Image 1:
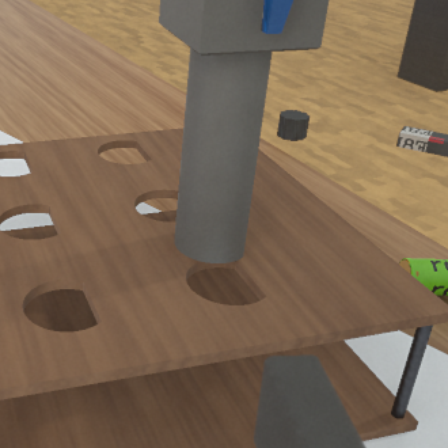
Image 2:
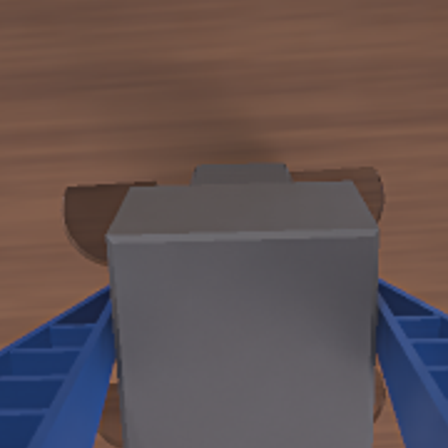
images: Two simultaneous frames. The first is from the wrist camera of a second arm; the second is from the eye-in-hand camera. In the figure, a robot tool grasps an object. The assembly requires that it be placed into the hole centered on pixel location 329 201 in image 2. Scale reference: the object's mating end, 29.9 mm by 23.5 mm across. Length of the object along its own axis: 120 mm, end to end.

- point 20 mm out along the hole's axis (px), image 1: [234, 234]
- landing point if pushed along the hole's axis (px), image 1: [211, 245]
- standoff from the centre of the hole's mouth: 0.9 mm

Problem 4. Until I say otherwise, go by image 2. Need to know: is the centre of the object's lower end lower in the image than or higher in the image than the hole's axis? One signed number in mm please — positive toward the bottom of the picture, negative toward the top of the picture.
-2.5
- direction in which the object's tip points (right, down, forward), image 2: [0.00, -0.36, 0.93]
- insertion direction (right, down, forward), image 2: [0.00, -0.36, 0.93]
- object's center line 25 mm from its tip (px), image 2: [242, 215]
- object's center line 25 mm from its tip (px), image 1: [217, 188]
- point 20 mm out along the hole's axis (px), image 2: [336, 218]

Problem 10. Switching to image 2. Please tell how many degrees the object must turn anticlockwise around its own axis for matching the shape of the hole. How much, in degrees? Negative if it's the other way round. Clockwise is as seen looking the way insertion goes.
2

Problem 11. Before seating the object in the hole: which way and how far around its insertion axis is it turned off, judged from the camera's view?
clockwise 2°
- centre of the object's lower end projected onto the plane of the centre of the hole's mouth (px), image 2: [241, 192]
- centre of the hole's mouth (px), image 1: [228, 280]
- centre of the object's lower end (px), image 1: [211, 243]
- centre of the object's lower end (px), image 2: [241, 193]
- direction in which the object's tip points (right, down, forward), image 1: [-0.01, 0.88, 0.48]
